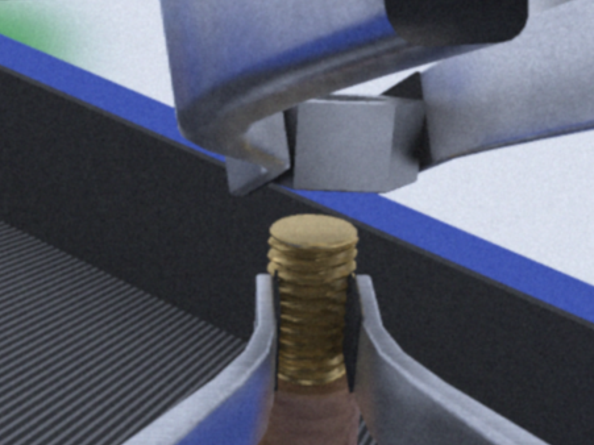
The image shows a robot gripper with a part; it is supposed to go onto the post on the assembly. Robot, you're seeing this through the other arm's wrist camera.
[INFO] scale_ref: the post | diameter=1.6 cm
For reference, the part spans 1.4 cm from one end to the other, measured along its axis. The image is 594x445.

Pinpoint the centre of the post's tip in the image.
[313, 228]

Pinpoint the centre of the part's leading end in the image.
[331, 179]

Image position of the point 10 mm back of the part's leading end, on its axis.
[336, 119]

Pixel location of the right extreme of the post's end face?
[354, 230]

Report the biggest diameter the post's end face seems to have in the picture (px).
82

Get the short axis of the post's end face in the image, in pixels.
28

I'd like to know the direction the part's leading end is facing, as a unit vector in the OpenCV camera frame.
[-0.03, 0.94, 0.34]

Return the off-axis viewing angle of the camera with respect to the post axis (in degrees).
70

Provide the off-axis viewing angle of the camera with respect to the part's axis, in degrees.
81

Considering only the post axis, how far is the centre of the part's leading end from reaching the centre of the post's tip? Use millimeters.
8.5 mm

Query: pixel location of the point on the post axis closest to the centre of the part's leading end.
[316, 181]

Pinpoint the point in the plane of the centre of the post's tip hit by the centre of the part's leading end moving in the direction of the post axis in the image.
[328, 225]

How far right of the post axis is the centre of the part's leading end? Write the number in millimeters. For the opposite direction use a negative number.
2.6

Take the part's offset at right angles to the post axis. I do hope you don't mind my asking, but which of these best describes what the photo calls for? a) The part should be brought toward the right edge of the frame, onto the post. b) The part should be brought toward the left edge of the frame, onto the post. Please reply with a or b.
b

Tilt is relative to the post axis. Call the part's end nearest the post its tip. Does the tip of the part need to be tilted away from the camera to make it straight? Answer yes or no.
yes

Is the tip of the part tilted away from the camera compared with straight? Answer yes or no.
no

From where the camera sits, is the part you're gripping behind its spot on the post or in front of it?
Behind

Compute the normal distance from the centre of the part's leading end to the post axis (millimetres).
3.2
